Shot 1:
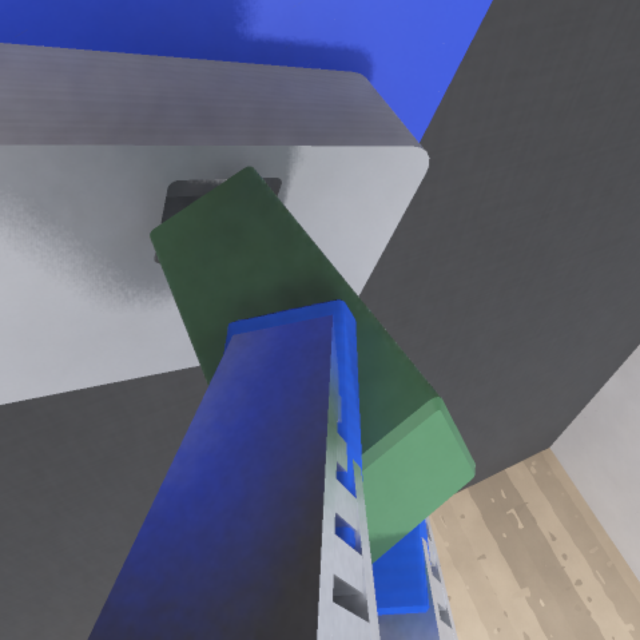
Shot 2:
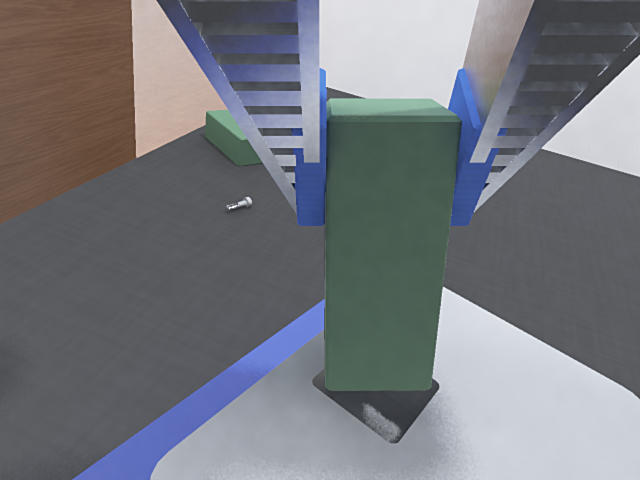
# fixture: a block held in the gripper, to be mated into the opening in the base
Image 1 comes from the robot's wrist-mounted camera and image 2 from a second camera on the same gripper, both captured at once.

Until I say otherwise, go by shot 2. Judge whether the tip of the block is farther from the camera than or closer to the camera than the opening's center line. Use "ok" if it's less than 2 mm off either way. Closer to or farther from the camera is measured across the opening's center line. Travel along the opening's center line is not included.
ok

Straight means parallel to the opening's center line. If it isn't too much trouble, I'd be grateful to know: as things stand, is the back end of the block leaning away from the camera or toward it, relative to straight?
Away

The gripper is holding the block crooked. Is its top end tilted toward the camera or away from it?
away

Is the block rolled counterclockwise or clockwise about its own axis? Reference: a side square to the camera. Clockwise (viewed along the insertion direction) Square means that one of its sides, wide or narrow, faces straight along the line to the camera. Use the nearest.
counterclockwise
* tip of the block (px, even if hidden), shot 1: (226, 233)
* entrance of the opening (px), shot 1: (217, 221)
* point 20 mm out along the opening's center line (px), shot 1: (243, 292)
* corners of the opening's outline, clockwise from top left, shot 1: (169, 180), (284, 177), (257, 254), (153, 264)
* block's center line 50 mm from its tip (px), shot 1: (342, 425)
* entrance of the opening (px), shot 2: (377, 383)
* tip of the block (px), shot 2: (373, 359)
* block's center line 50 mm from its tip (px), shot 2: (383, 164)
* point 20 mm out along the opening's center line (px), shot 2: (397, 326)
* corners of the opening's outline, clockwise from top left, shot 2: (308, 382), (363, 333), (442, 384), (394, 447)
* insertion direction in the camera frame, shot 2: [-0.18, 0.83, 0.54]
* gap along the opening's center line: 7 mm
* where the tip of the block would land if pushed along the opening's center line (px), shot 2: (367, 377)
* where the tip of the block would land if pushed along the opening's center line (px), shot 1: (219, 211)
